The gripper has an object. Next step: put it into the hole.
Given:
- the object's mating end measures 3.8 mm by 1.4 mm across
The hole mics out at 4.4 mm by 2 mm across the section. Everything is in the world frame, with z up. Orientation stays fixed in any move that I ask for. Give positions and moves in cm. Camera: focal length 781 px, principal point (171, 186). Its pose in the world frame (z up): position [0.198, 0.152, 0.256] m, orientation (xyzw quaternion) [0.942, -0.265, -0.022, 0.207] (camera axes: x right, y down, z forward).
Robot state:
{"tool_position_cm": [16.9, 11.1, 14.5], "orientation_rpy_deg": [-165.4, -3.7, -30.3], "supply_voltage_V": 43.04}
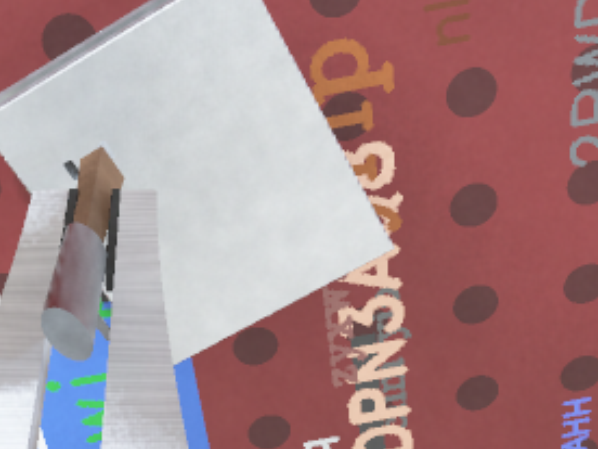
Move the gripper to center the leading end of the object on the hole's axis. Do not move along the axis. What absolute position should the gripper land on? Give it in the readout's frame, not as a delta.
[16.0, 10.9, 14.5]
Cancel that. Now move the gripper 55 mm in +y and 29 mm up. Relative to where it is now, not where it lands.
[0.0, 5.5, 2.9]
